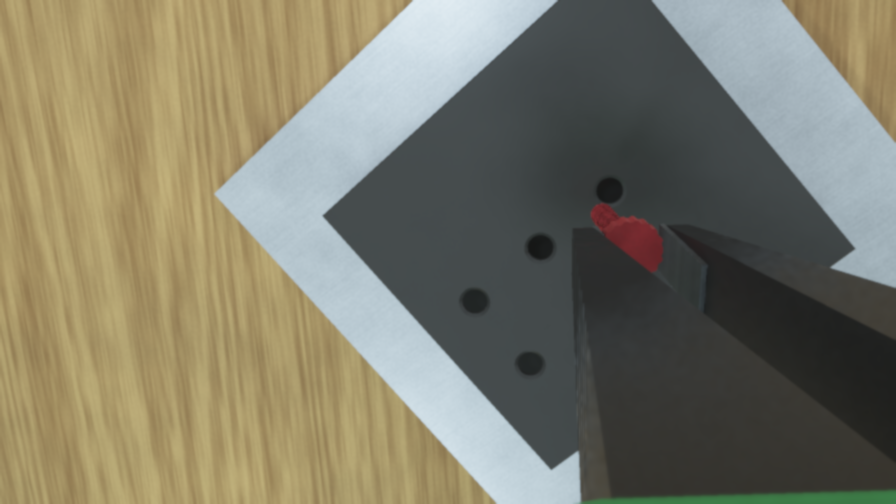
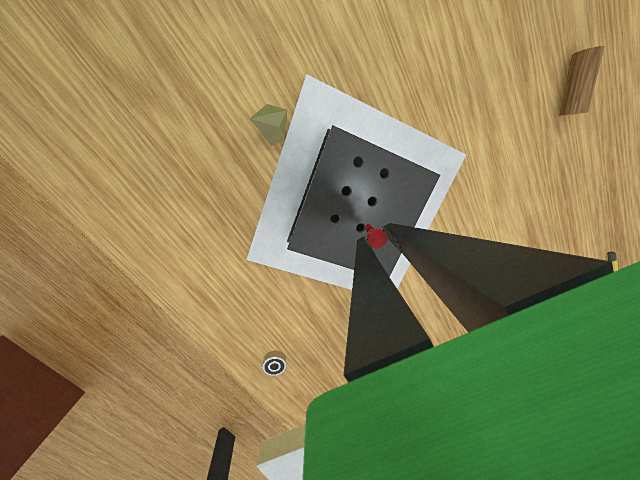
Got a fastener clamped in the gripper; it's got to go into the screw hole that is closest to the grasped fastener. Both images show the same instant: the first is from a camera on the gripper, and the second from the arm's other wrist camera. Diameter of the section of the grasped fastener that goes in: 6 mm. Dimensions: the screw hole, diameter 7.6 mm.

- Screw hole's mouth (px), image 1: [610, 191]
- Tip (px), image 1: [601, 214]
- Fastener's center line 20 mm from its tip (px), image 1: [617, 234]
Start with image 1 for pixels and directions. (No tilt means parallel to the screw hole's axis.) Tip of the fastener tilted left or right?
Left
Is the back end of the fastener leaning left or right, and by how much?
Right, 7°
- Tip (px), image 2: [368, 227]
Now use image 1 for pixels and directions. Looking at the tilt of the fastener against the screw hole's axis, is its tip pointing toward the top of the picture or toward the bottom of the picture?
Up
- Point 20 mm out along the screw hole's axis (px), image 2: [368, 234]
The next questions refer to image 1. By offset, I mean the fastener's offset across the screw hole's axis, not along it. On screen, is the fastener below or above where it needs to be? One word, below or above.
below
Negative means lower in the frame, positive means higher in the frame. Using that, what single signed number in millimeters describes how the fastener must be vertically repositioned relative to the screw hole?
+4.0 mm
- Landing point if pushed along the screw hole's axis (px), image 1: [597, 204]
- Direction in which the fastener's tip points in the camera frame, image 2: [0.00, -0.30, 0.95]
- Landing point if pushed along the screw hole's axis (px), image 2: [362, 222]
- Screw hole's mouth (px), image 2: [360, 228]
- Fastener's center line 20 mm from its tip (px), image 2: [373, 233]
